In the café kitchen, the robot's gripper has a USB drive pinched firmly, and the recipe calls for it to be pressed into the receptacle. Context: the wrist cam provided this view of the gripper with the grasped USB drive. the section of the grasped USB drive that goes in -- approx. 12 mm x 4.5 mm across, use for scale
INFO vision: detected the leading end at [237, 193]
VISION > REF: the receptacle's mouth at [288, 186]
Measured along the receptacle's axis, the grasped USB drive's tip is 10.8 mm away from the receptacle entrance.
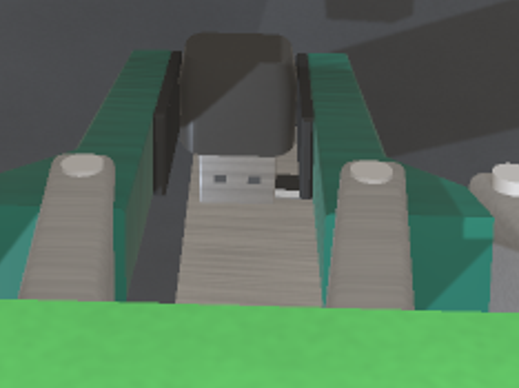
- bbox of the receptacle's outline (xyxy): [252, 172, 324, 200]
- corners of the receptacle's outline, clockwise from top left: [254, 172], [324, 176], [324, 200], [252, 197]
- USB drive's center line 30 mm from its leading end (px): [238, 51]
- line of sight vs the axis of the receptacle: 33°
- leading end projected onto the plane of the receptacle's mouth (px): [238, 229]
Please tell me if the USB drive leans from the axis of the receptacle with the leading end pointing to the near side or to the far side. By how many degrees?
near side, 8°
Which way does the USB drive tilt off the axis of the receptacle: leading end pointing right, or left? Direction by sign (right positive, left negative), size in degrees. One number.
-1
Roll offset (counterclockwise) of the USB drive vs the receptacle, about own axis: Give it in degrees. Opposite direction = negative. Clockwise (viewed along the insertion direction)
2
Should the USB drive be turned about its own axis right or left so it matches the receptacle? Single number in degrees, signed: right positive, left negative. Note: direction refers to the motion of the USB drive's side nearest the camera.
-2
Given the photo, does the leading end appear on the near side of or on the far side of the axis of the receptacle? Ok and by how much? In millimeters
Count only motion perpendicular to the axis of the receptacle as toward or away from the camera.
near side, 8 mm
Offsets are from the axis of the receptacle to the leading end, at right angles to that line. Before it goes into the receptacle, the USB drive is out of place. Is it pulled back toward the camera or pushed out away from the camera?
Pulled back
